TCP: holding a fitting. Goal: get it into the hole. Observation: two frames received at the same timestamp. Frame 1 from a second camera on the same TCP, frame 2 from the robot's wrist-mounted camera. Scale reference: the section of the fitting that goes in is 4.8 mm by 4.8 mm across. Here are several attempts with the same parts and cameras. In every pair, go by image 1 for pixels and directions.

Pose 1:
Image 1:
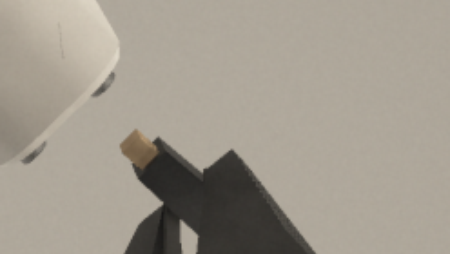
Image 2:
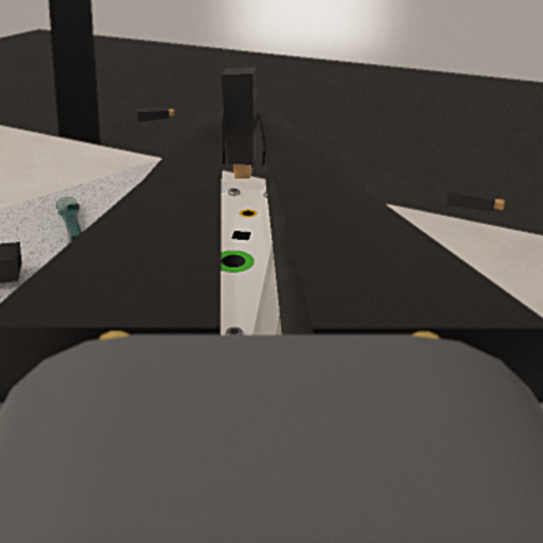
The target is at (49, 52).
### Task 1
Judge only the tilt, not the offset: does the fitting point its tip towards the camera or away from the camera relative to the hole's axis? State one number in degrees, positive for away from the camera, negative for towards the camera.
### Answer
-3

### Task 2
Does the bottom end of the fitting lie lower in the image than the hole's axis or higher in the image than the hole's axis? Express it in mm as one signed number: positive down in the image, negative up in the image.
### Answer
+1.2

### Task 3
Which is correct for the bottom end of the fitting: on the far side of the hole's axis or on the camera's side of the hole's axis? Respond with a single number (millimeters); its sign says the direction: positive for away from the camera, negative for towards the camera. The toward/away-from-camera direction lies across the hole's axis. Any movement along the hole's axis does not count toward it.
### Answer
-2.7
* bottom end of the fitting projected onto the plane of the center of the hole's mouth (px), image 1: (46, 59)
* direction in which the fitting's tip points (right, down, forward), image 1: [-0.69, -0.60, -0.41]

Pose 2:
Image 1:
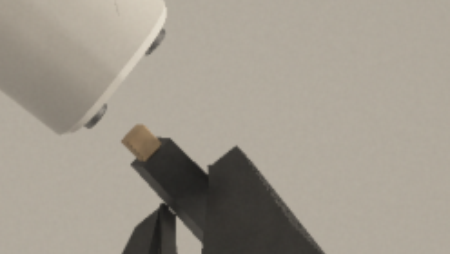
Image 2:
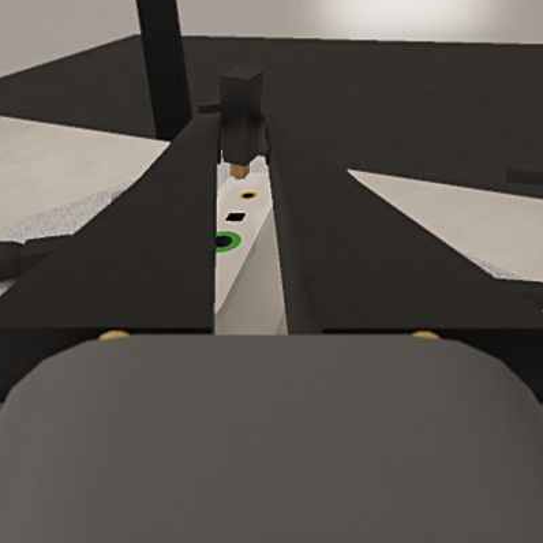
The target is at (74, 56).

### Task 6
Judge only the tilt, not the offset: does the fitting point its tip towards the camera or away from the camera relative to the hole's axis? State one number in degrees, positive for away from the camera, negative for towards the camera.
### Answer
0

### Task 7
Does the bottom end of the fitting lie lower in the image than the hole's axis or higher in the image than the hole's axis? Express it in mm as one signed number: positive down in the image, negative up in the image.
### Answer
+4.5

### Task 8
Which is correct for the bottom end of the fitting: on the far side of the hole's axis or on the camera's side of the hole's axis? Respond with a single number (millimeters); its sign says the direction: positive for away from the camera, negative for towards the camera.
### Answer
-4.1
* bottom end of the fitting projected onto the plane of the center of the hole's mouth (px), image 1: (61, 77)
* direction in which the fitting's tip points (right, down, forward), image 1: [-0.66, -0.68, -0.33]
